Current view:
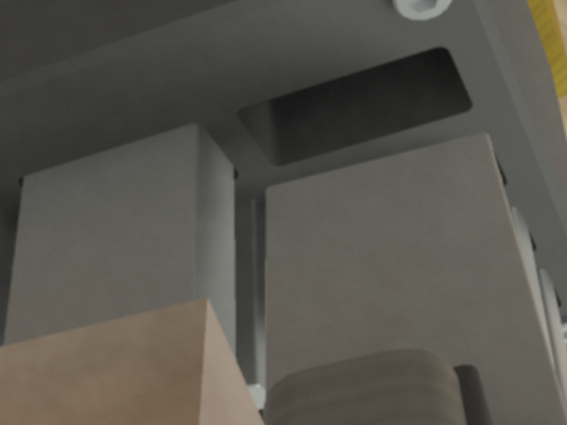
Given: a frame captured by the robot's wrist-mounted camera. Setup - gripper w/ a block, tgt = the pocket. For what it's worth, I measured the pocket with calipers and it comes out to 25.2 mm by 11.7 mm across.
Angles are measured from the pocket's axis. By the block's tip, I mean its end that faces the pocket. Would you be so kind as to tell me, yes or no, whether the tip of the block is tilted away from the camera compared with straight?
Yes
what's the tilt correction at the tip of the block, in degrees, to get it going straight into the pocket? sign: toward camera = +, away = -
+18°
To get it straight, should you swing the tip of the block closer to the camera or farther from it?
closer
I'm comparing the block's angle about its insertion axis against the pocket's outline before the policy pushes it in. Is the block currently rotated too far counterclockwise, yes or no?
No.
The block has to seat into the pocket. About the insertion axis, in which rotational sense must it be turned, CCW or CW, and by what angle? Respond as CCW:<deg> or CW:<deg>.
CCW:7
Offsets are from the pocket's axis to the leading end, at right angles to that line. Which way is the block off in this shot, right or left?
It's off to the right.
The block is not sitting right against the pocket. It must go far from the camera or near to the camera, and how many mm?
Far from the camera, by 0.7 mm.
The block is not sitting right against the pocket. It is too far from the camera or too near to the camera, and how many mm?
Too near to the camera, by 0.7 mm.
